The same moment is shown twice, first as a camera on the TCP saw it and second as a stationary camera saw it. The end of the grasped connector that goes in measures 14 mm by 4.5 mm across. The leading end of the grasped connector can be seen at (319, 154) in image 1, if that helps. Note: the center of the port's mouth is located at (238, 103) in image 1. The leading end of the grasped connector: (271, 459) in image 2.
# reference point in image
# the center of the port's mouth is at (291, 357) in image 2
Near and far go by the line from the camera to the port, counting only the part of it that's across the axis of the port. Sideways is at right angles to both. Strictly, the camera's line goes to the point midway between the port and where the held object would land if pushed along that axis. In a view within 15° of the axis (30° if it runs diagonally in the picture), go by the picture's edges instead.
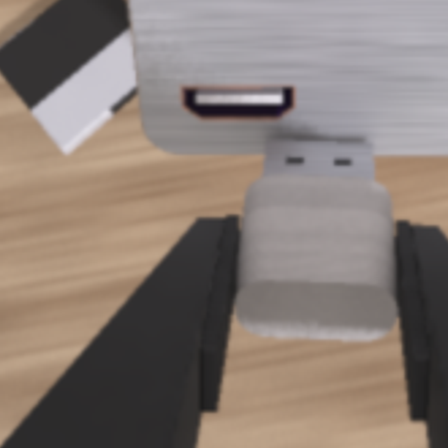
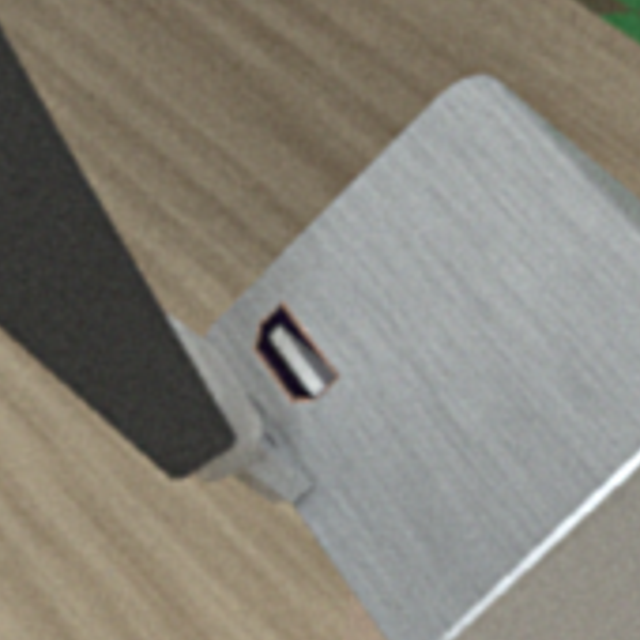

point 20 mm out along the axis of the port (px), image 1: (223, 209)
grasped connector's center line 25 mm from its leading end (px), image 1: (315, 301)
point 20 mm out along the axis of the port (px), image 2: (159, 257)
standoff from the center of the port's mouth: 1.0 mm
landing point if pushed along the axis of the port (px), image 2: (278, 464)
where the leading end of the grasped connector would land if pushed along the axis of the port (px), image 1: (319, 149)

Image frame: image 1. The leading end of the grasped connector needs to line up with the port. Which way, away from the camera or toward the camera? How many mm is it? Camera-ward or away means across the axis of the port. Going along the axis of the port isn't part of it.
toward, 6.3 mm
